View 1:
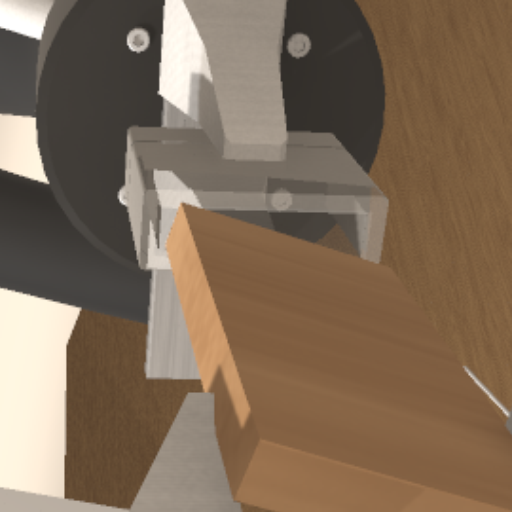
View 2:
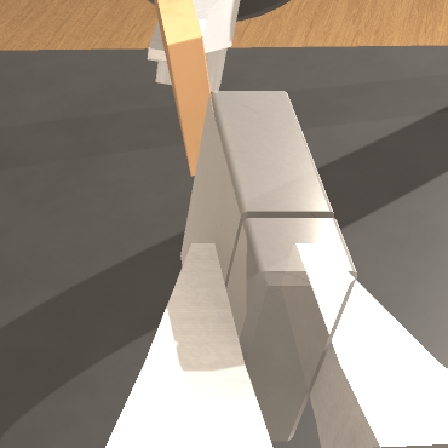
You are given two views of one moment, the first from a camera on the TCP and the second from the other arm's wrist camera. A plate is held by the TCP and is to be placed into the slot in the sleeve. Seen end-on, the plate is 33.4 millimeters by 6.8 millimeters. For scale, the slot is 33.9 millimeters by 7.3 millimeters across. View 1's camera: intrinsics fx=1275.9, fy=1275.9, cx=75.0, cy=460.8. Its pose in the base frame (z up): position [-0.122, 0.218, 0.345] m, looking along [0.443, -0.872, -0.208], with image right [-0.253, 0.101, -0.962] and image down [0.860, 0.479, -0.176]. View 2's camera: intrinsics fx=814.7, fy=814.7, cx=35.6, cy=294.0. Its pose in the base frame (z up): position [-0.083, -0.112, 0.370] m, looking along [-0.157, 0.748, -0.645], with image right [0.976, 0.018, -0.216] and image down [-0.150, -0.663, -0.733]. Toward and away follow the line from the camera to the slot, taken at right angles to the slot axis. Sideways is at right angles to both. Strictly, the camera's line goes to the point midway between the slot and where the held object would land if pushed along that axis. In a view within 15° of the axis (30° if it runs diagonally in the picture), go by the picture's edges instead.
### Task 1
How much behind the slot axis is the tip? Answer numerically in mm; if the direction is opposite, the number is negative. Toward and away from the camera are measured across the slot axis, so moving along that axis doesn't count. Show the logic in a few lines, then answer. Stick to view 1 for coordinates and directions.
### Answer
View 1: tip at (278, 255), slot at (262, 233)
View 2: tip at (196, 111), slot at (229, 182)
Let g be the gap along the axis, d the offset away from view 1's camera, and s the offset to the right in view 1
s ≈ 0.6 mm
In view 1 it looks 4.0 mm out along the axis: 0.34 g + 0.94 d = 4.0
In view 2 it looks 16.1 mm out along the axis: 0.65 g - 0.6 d - 0.47 s = 16.1
Solving: g = 21.8 mm, d = -3.6 mm
So: -3.6
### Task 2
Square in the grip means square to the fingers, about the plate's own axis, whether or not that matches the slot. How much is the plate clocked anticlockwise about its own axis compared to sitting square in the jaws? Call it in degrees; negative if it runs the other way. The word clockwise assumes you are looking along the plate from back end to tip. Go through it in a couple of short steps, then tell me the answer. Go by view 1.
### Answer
Across its tip, its midline runs from (269, 276) to (287, 234)
Square in the fingers, that would run from (275, 277) to (281, 233)
So it's rolled about 16° clockwise
So: -16
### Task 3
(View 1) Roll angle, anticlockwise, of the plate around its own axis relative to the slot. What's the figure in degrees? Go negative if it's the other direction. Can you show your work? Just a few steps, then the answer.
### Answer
Across its tip, its midline runs from (269, 276) to (287, 234)
Matched to the slot, that would run from (275, 277) to (281, 233)
So it's rolled about 16° clockwise
So: -16
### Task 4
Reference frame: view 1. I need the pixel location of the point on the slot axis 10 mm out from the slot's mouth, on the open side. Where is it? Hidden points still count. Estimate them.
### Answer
(272, 253)
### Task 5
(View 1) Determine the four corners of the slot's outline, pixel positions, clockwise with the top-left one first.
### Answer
(161, 208), (367, 215), (361, 258), (158, 252)
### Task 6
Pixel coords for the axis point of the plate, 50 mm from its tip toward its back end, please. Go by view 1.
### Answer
(349, 396)
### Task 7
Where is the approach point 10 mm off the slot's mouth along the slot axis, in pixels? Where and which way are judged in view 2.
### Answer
(221, 151)
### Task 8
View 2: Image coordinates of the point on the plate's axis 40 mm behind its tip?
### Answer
(174, 18)
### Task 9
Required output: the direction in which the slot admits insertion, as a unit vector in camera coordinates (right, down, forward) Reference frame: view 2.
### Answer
[0.00, 0.72, -0.69]
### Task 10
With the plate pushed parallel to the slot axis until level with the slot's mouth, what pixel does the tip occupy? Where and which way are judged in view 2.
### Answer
(212, 177)
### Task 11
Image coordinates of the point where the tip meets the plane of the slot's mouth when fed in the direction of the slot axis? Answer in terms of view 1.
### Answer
(256, 213)
